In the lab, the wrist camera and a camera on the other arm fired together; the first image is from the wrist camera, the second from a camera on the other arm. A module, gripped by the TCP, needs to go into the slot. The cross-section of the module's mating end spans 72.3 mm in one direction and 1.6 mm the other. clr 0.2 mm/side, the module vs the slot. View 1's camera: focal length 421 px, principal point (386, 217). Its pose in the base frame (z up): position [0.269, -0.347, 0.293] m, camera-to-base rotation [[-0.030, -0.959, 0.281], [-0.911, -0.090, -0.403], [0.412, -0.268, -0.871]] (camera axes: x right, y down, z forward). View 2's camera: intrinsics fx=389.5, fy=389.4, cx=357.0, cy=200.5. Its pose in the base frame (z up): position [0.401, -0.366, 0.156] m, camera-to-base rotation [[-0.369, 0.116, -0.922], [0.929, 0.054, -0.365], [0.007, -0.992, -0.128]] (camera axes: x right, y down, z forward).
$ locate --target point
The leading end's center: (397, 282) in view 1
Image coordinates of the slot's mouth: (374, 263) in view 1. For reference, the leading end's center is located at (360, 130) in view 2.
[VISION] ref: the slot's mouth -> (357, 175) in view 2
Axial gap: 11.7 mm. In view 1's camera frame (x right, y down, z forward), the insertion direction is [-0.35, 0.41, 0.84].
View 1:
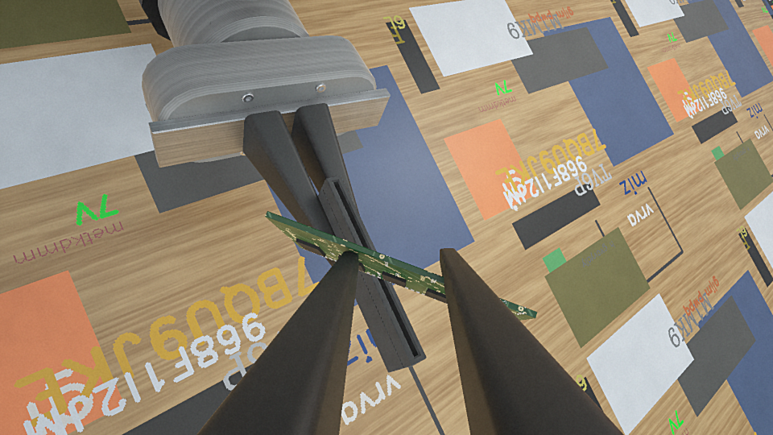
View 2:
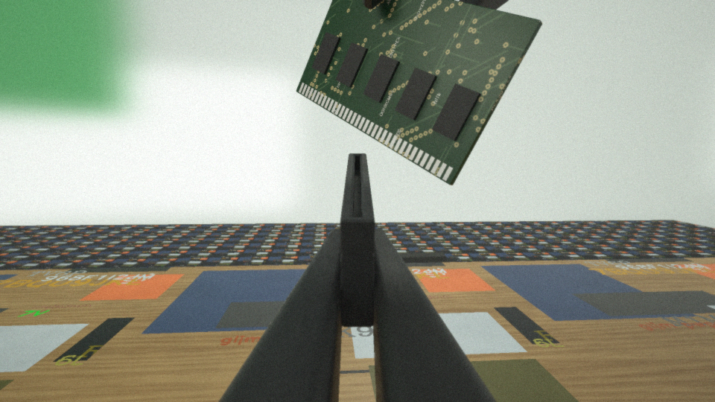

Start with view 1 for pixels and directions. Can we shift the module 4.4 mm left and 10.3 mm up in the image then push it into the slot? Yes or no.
No. Swing the module's rear end 22° right and 10° up in the image, pivoting on its leading end. Roll it 44° clockwise, as seen from its rear end. Then make that move, and push it straight in.
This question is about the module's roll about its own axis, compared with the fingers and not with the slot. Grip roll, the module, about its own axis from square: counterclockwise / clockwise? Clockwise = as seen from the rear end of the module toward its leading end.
clockwise
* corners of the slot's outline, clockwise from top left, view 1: (334, 184), (339, 183), (417, 351), (413, 353)
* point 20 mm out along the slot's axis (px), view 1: (393, 244)
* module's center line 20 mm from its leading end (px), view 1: (396, 274)
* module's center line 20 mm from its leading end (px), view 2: (389, 67)
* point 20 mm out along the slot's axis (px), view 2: (357, 103)
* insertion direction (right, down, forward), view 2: [0.00, 0.96, 0.28]
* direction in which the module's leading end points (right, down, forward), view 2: [-0.42, 0.87, 0.27]
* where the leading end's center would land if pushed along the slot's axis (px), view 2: (359, 167)
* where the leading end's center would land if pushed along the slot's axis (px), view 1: (385, 291)
